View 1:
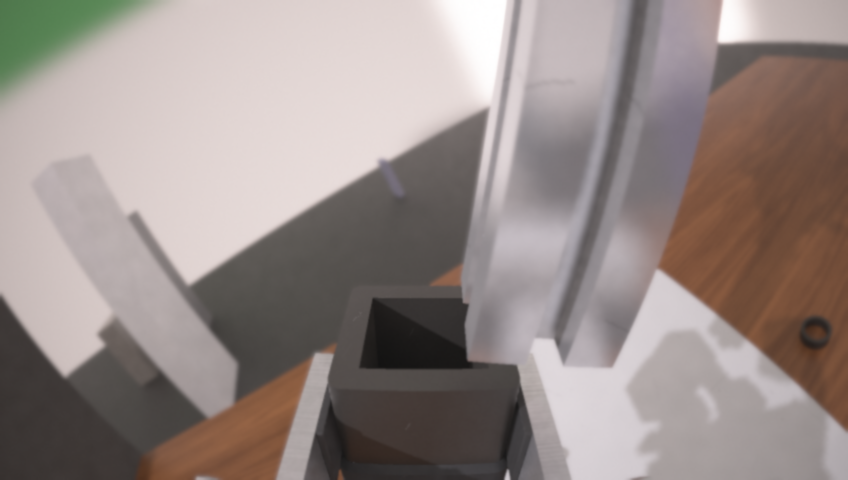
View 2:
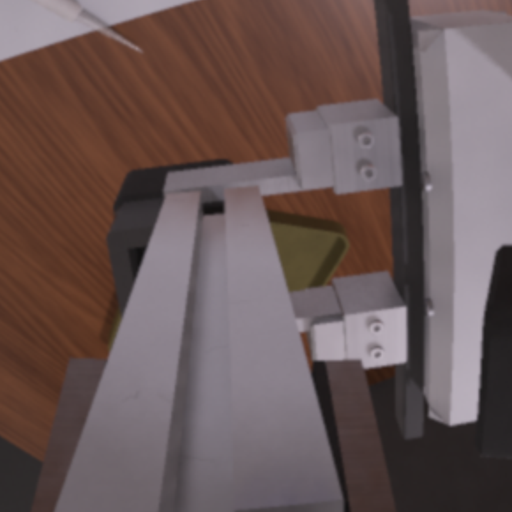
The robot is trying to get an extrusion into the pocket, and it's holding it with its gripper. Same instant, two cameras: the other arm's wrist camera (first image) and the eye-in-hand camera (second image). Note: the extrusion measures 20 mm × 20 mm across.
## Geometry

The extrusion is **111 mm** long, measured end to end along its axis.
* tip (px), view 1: (530, 319)
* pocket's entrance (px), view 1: (423, 329)
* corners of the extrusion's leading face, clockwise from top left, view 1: (460, 277), (573, 288), (612, 368), (467, 360)
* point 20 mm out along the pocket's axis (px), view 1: (423, 228)
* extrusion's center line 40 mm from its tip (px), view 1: (598, 32)
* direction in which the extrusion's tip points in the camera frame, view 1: [-0.11, 0.89, 0.44]
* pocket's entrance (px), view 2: (177, 283)
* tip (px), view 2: (216, 234)
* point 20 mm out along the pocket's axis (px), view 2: (172, 322)
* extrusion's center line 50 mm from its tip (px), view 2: (215, 319)
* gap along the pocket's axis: 11 mm
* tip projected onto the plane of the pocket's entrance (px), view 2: (216, 217)
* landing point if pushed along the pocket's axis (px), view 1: (520, 371)
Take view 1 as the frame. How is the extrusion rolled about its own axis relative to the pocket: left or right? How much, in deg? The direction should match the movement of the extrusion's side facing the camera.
left, 2°
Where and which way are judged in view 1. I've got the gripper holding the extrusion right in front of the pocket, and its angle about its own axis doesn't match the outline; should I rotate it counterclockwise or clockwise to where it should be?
Rotate it 2° counterclockwise.
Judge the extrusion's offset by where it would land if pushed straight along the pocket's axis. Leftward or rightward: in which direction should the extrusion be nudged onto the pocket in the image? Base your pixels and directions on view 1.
Leftward
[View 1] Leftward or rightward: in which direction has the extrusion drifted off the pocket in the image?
Rightward
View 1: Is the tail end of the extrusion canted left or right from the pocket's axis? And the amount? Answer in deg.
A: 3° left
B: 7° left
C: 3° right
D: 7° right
D
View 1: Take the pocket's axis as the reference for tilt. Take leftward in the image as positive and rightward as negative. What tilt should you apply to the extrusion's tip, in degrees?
-7°
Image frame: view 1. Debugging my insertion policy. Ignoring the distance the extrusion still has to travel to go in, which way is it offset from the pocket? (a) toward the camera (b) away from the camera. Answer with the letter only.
a
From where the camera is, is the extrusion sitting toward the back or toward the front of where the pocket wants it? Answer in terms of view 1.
front
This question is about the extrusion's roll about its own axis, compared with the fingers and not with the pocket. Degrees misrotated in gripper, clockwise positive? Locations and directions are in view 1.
-6°
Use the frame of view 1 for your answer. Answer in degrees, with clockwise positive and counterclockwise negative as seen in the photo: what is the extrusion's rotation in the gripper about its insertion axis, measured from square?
-6°
